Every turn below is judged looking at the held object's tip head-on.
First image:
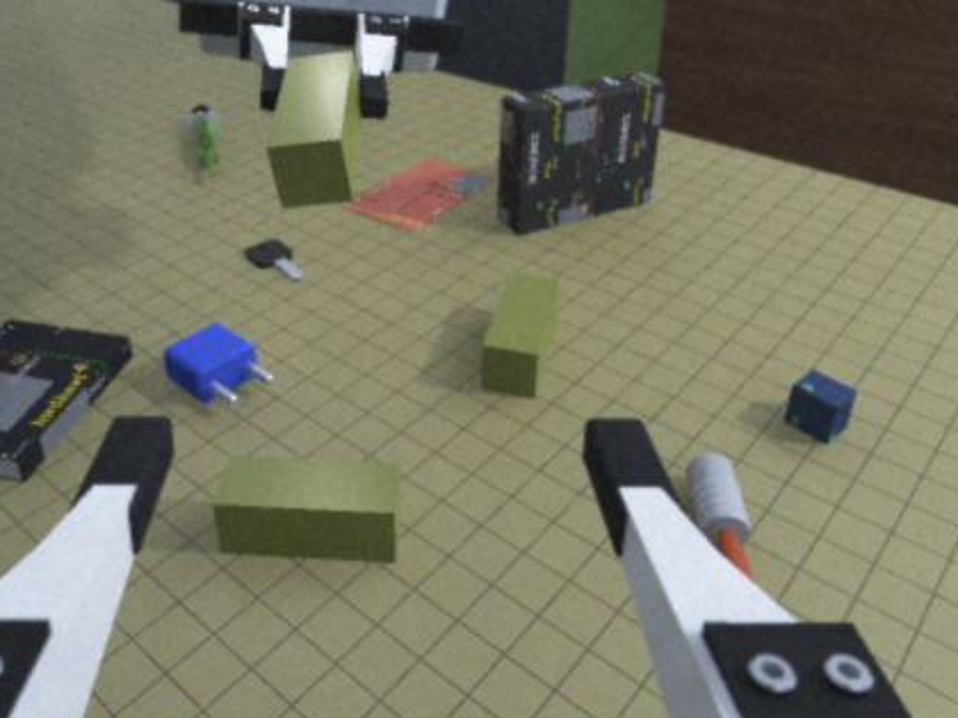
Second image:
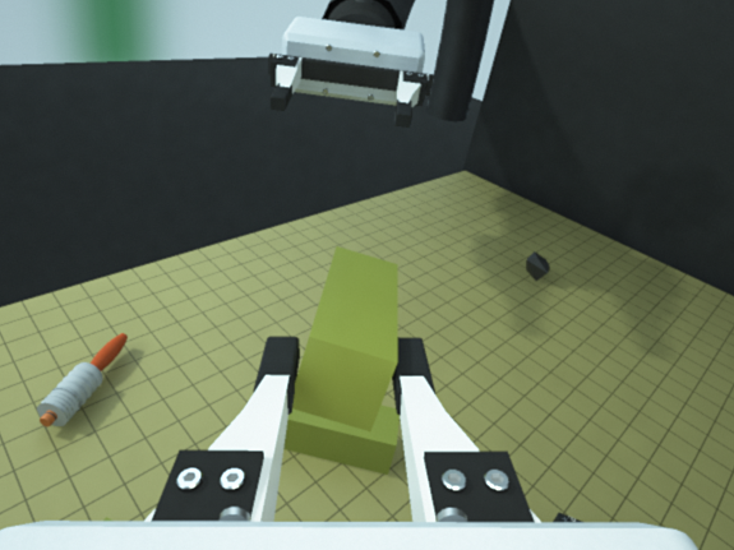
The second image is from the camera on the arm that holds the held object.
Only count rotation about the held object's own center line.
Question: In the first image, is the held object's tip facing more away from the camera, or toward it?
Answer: toward

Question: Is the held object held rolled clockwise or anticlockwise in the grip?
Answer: anticlockwise
